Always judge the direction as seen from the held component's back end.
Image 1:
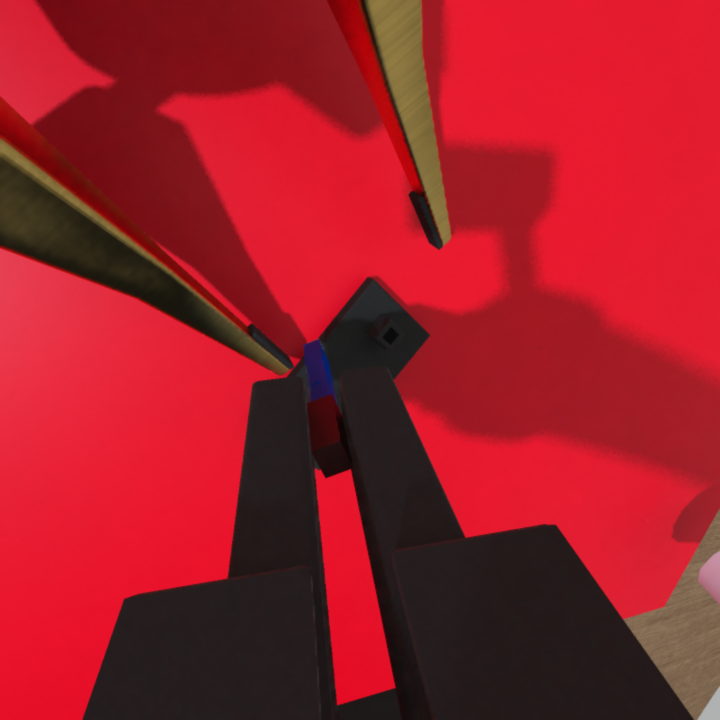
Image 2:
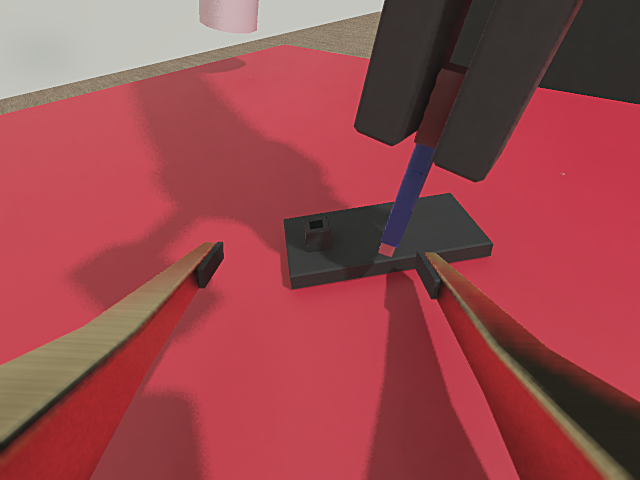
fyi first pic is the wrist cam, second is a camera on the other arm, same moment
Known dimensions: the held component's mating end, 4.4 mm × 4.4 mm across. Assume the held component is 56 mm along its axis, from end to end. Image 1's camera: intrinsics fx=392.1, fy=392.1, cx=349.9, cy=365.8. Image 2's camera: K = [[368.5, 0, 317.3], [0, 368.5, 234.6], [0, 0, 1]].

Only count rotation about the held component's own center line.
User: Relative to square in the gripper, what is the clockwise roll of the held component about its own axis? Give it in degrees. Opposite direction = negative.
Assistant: -16
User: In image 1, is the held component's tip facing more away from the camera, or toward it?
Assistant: away
